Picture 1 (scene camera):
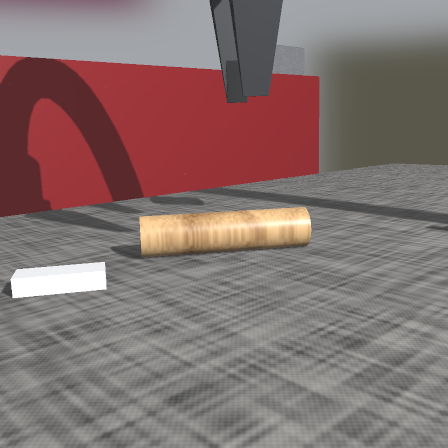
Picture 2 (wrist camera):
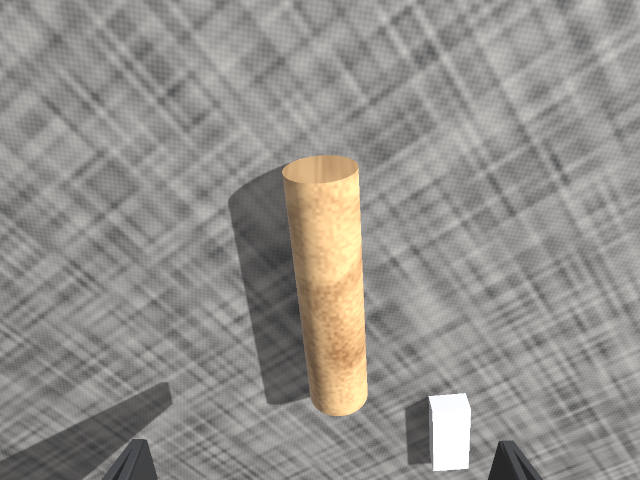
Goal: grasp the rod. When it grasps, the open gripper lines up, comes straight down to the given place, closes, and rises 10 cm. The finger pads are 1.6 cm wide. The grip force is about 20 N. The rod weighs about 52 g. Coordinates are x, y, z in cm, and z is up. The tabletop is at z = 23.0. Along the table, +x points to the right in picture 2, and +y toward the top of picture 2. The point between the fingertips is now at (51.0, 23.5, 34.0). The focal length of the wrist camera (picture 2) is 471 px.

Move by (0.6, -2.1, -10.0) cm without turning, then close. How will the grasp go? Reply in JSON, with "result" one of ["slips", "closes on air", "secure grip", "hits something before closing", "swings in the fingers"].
{"result": "secure grip"}

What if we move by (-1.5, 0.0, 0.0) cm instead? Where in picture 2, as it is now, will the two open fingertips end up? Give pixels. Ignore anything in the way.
(97, 458) and (437, 460)

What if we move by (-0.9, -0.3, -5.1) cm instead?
(175, 336) and (422, 337)
